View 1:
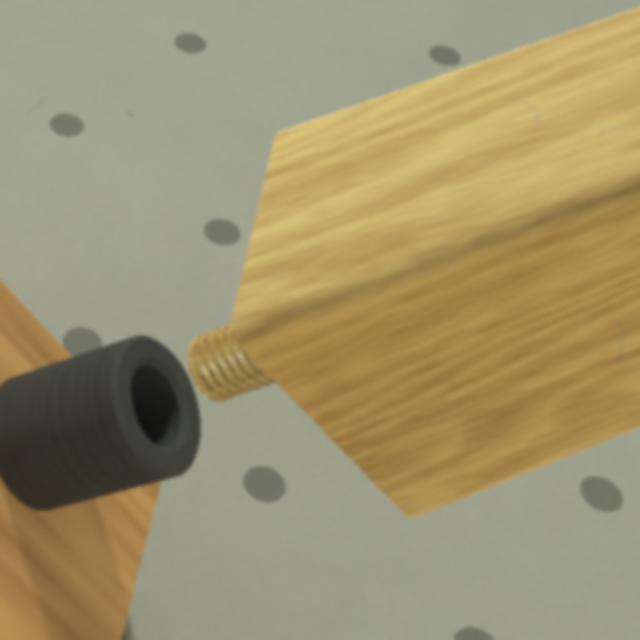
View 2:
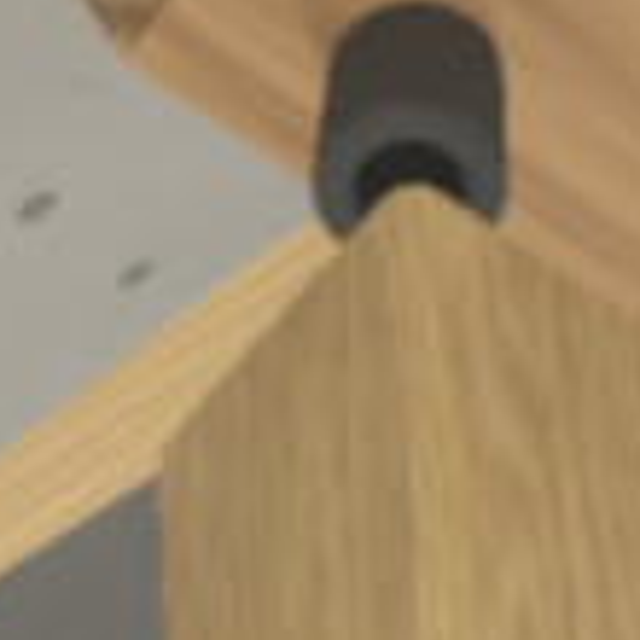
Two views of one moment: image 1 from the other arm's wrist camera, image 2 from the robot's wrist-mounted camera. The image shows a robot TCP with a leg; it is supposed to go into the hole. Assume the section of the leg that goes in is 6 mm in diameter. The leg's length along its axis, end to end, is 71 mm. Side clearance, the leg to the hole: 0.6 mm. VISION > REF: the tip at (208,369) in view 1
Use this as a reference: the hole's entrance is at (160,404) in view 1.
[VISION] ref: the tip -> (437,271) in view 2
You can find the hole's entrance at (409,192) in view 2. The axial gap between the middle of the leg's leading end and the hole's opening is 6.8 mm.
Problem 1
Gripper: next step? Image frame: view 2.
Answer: Tilt the leg's rear end 3° left, pivoting on its tip. Shift the leg 1.9 mm left and 1.3 mm closer to the camera. Then slide it straight in.
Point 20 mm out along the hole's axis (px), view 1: (359,344)
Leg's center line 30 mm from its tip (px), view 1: (528,249)
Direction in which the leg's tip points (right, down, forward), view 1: [-0.70, 0.38, 0.60]
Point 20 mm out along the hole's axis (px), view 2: (399,392)
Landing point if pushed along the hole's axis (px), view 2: (438,210)
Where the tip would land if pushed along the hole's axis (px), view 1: (145,388)
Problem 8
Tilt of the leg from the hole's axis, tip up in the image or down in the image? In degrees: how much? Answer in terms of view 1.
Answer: Down, 3°
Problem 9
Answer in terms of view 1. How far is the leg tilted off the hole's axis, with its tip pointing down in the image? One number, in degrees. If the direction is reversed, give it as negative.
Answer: +3
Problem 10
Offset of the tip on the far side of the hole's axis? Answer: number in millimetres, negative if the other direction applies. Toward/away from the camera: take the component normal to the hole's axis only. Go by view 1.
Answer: -1.6
